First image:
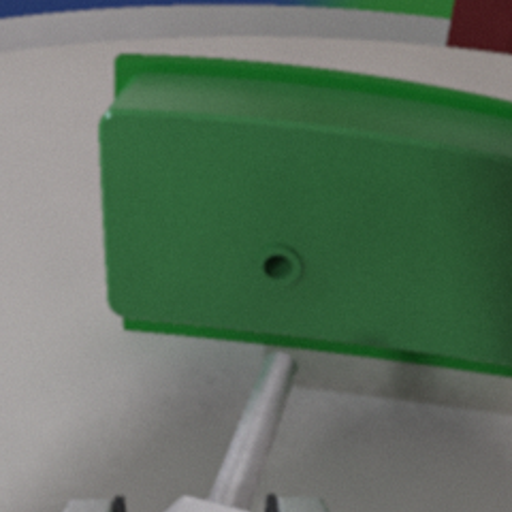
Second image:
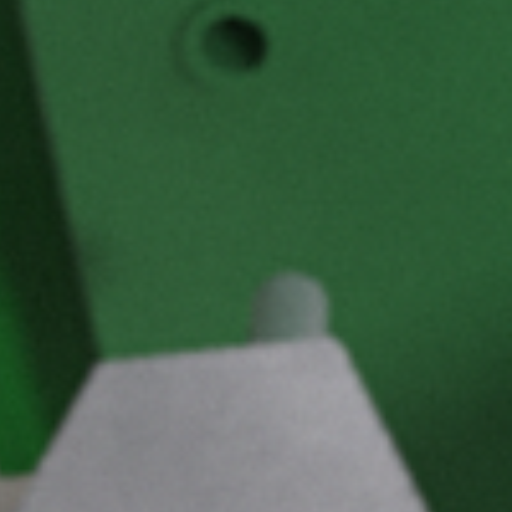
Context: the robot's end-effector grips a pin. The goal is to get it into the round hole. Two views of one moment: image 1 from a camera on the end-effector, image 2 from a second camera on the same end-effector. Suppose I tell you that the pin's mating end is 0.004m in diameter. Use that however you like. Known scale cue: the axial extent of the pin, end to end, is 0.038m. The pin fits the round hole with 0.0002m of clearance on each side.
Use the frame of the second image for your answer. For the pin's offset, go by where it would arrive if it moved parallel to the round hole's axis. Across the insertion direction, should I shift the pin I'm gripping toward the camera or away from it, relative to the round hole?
I should shift it toward the camera.

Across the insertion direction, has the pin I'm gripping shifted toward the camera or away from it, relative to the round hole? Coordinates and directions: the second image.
It has shifted away from the camera.

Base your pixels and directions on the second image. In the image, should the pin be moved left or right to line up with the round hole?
Left

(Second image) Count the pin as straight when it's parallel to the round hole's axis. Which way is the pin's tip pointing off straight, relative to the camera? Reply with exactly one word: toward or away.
away

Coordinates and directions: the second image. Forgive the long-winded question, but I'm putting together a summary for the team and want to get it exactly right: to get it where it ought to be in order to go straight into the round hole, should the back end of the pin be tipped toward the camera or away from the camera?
Away

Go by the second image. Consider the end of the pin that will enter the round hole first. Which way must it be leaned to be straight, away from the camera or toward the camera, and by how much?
Toward the camera, 10°
